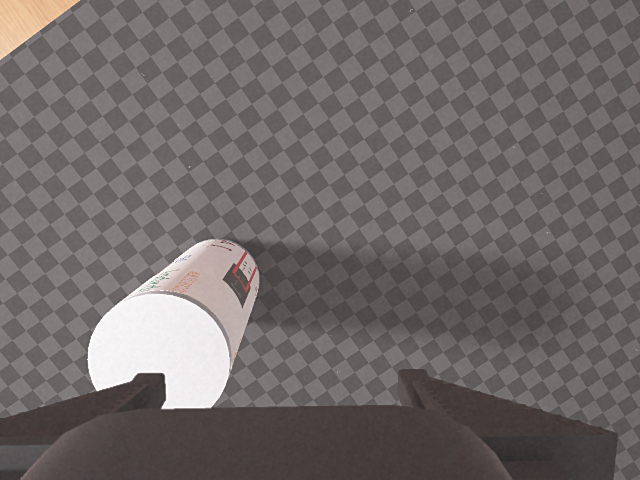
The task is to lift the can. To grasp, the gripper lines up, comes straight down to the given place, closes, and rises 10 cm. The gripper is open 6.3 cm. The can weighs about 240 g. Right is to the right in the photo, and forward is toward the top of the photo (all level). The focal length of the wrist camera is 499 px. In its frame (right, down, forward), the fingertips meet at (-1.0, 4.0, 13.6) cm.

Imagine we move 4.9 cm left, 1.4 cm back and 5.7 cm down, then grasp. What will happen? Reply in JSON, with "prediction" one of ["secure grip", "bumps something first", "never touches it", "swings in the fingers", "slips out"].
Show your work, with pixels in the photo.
Open fingertips: (80, 358) and (245, 355)
Their height above the table: 12.9 cm
Way in: clear.
The fingers overlap it by 0.5 cm from their tips.
Width at the pads: 5.2 cm
Once gripped, the pads press on it head-on.
Weight: about 240 g
Center of mass: (196, 309), 0.1 cm horizontally from the middle of where it's gripped
The pads can hold that.
Answer: {"prediction": "secure grip"}

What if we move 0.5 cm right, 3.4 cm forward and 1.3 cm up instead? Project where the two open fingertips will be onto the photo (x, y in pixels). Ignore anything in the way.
(165, 275) and (431, 273)

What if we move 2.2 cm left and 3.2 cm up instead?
(15, 458) and (321, 452)

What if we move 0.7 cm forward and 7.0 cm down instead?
(212, 294) and (365, 293)
